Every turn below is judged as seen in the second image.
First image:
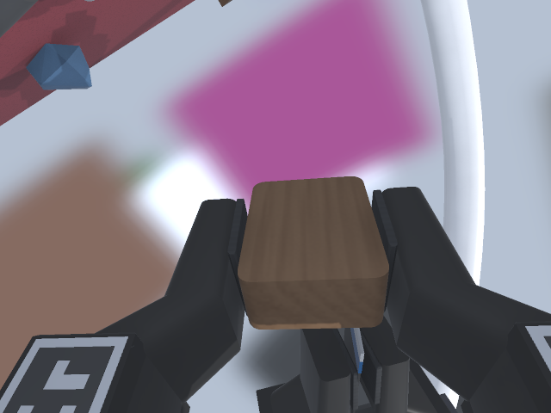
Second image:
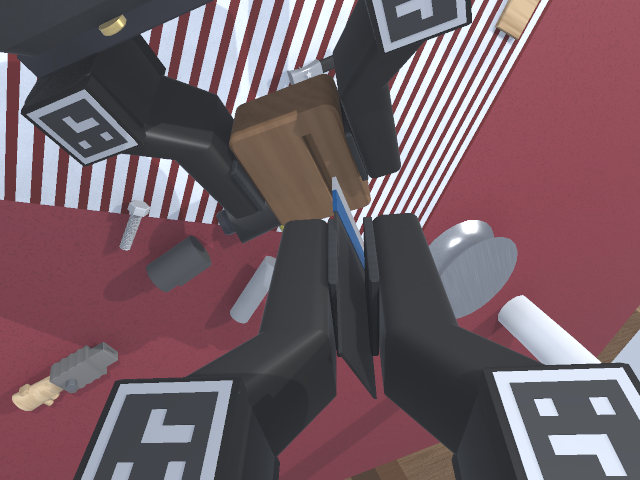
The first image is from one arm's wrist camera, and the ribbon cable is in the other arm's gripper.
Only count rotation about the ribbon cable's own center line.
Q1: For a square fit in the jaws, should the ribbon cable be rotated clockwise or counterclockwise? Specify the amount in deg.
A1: Clockwise, 13.8°

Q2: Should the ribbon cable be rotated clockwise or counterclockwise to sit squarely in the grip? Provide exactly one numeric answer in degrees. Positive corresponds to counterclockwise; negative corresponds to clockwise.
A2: -13.8

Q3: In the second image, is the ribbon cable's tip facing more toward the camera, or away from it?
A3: Away

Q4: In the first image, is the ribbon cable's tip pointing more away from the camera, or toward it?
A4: Toward
